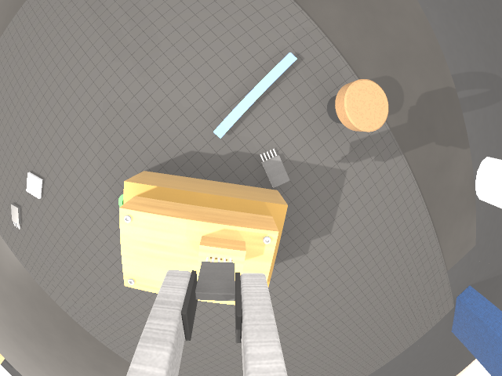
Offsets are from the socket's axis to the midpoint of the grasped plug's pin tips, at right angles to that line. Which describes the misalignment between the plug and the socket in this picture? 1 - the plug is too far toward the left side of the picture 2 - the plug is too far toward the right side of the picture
1
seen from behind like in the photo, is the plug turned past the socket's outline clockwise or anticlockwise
anticlockwise
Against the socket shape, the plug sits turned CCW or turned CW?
CCW
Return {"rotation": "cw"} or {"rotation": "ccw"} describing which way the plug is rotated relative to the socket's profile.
{"rotation": "ccw"}
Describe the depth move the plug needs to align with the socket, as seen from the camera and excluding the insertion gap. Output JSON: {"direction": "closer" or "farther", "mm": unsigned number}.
{"direction": "farther", "mm": 7.2}
